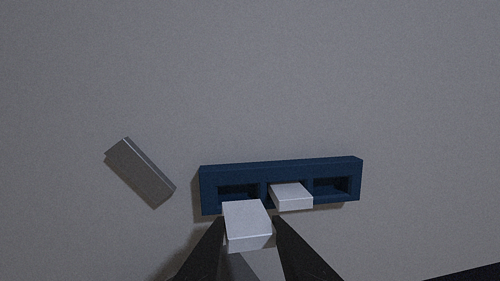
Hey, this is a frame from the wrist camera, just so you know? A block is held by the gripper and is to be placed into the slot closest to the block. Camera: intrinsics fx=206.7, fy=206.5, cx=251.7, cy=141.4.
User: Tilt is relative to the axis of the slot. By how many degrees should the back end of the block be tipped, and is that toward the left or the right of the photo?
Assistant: 4°, toward the left.
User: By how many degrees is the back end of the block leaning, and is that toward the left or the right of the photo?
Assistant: 4°, toward the right.
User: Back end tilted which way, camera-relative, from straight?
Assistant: Away from the camera.
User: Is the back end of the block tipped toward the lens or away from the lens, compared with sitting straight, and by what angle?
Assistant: Away from the lens, 4°
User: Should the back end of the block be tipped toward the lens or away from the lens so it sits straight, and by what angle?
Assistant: Toward the lens, 4°
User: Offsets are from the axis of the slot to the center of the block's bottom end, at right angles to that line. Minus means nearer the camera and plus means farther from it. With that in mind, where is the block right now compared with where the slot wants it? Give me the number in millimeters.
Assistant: -4 mm
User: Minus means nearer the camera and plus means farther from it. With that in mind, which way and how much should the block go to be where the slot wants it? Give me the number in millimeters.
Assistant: +4 mm
